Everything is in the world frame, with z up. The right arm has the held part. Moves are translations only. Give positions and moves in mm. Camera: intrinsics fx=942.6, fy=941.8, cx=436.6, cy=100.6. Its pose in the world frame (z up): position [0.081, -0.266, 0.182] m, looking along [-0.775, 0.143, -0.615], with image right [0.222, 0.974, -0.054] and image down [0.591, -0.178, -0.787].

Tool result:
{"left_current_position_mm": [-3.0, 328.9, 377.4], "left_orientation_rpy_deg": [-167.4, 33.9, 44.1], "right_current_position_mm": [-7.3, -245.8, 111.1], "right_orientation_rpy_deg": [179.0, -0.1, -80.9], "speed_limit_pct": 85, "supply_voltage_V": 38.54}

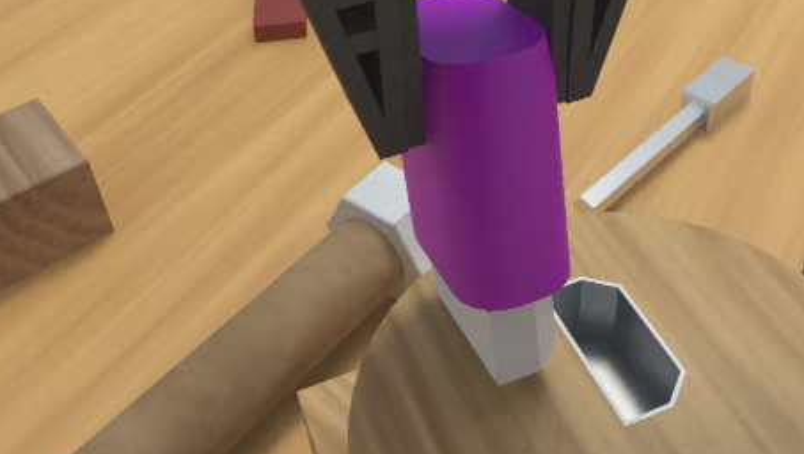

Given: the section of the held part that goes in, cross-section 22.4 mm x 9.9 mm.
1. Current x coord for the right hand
-7.3
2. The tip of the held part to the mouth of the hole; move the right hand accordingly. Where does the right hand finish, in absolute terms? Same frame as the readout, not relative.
[-3.0, -230.2, 107.6]
